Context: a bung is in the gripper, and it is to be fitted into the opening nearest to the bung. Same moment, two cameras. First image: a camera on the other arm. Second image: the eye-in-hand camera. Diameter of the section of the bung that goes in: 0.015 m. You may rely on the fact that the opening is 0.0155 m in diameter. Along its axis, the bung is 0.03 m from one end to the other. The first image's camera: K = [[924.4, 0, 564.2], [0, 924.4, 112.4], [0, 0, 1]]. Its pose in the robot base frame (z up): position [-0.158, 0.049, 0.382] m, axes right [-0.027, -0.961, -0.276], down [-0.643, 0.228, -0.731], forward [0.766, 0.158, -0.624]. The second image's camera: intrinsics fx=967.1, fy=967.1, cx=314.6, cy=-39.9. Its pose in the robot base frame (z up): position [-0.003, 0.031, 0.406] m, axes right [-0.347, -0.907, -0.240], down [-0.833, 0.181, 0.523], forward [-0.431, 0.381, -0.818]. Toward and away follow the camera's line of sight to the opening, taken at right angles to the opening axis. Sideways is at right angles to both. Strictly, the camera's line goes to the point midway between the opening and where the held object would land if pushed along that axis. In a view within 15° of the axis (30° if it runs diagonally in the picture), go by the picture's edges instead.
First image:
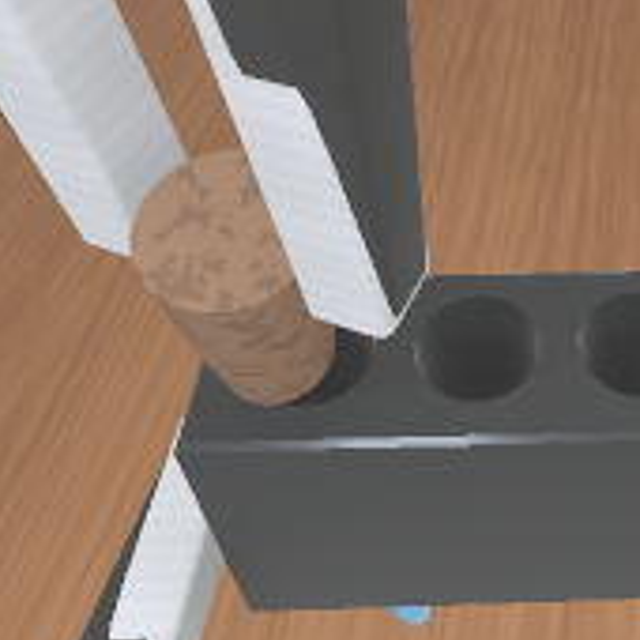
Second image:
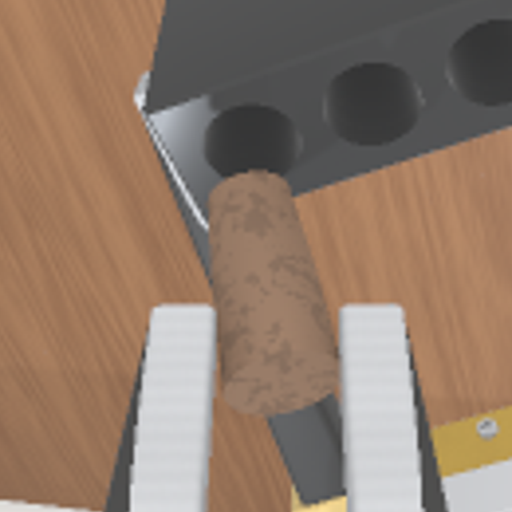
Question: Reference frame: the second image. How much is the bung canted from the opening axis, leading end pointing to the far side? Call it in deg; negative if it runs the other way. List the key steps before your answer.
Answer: Leading end at [249, 198]
20 mm back along its center line: [271, 316]
If it were straight, that would be at [245, 298]
The difference has a component of 22.8 px to the far side
At about 5.42 px/mm, that's 22.8 / 5.42 = 4.2 mm
Its tail end leans asin(4.2 / 20) = 12° that way, so its leading end points to the near side
=> -12
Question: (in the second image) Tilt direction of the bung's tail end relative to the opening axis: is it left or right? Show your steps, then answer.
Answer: Leading end at [249, 198]
20 mm back along its center line: [271, 316]
If it were straight, that would be at [245, 298]
The difference has a component of 27.2 px right
At about 7.38 px/mm, that's 27.2 / 7.38 = 3.7 mm
Its tail end leans asin(3.7 / 20) = 11° that way, so its leading end points left
=> Right
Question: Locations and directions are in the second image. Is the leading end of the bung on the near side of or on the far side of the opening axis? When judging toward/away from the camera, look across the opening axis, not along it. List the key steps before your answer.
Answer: The second image: leading end at [249, 198], opening at [251, 145]
The first image: leading end at [277, 347], opening at [312, 349]
Let g be the gap along the axis, d the offset away from the second image's camera, and s the offset to the right in the second image
s ≈ -0.1 mm
In the second image it looks 8.0 mm out along the axis: 0.61 g + 0.79 d = 8.0
In the first image it looks 1.4 mm out along the axis: 0.61 g - 0.55 d - 0.56 s = 1.4
Solving: g = 6.7 mm, d = 5.0 mm
=> Far side
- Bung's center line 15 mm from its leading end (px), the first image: [255, 294]
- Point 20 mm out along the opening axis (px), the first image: [282, 238]
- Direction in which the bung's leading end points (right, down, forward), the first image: [-0.11, 0.56, 0.82]
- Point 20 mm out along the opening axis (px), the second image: [248, 235]
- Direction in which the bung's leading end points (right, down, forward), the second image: [-0.20, -0.62, 0.75]
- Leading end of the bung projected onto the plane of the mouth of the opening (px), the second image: [250, 170]
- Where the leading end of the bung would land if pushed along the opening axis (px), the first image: [287, 382]
